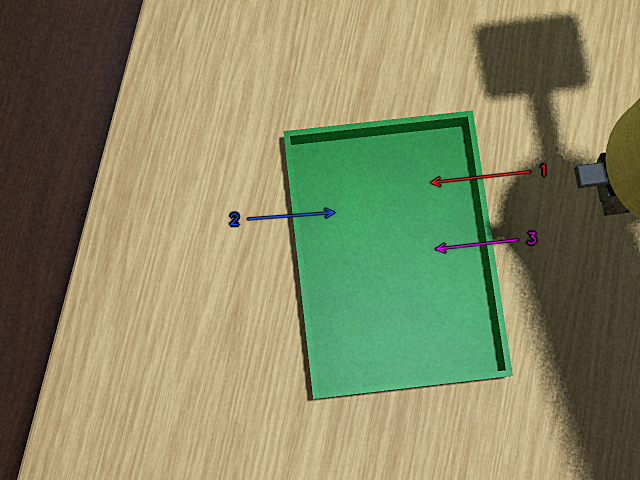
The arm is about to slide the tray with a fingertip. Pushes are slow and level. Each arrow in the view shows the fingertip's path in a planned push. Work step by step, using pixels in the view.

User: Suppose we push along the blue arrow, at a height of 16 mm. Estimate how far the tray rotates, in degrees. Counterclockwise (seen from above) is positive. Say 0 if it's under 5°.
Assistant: Center of mass: [393, 254]
Path: [248, 218] to [333, 212]
Looking along the push, its line passes 31 mm left of the center of mass.
Pushing on the left turns it clockwise.
Answer: -11
